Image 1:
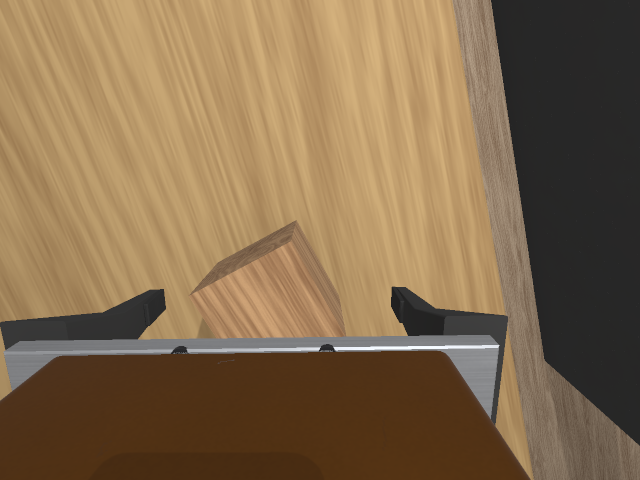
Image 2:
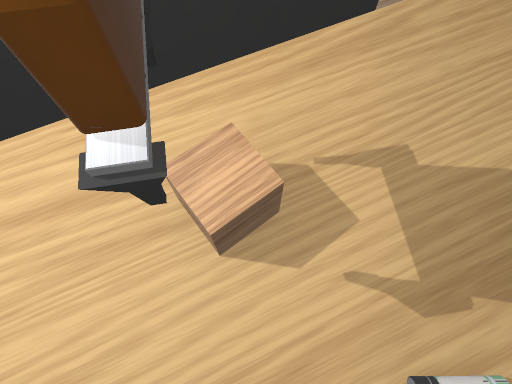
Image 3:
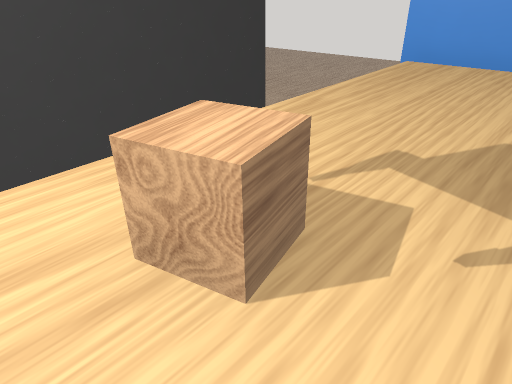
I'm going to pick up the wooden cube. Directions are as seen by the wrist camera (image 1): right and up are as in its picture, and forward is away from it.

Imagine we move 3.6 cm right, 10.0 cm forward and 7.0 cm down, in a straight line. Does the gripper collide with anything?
Yes

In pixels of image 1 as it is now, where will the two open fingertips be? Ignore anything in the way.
[282, 381] and [415, 379]
